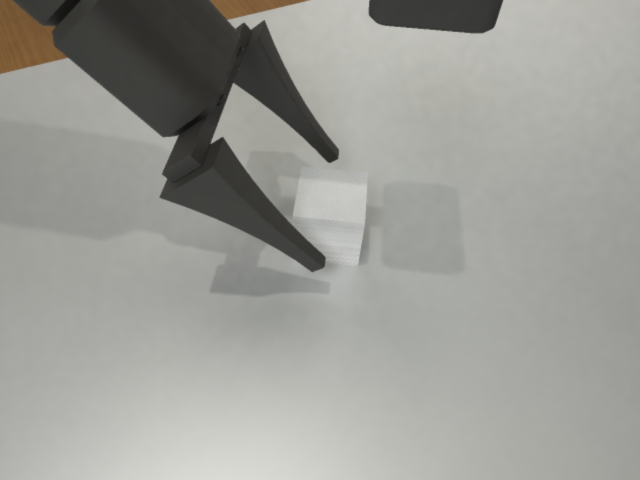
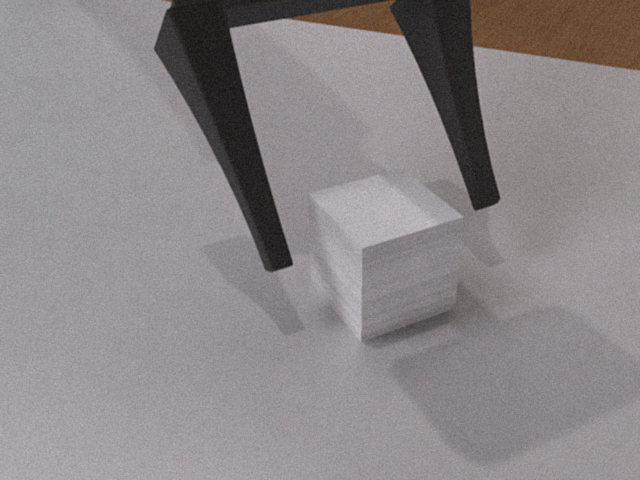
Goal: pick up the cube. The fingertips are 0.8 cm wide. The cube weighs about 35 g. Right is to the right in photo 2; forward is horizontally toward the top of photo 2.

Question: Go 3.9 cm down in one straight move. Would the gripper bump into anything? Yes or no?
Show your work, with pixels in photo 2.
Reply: Path of the gripper's tip: (389, 236) to (386, 332)
Height above the table: 2.1 cm to -1.8 cm
After 1.9 cm, a finger hits the table at (470, 257).
Answer: Yes
